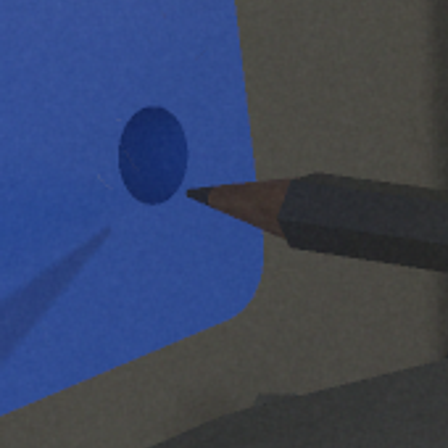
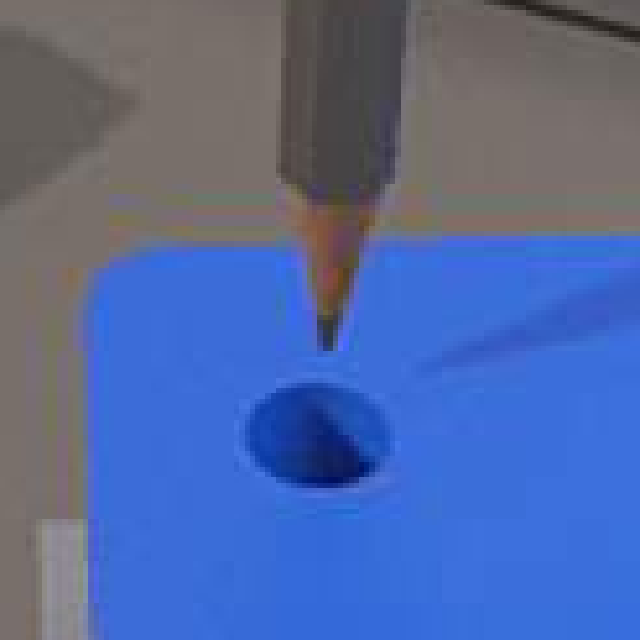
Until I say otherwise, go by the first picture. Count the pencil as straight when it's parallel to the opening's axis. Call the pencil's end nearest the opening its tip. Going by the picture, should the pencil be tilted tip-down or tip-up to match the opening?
tip-down
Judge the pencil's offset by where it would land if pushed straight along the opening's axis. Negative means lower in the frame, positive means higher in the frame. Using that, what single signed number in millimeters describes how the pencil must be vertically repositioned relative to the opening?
+4.0 mm
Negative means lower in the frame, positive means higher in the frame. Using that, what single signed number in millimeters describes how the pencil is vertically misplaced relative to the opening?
-4.0 mm
